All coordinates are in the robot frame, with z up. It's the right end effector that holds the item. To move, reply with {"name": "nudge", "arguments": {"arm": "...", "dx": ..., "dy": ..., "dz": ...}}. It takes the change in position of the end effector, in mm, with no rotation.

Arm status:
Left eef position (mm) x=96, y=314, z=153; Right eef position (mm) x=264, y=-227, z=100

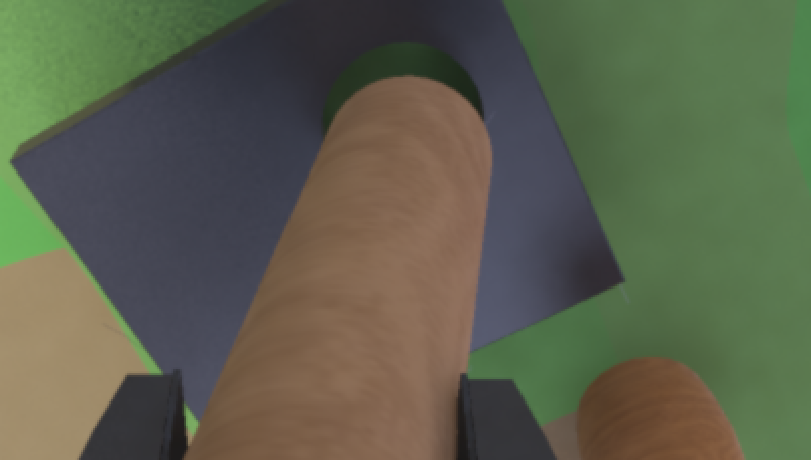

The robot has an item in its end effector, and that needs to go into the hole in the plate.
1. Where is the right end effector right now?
x=264, y=-227, z=100
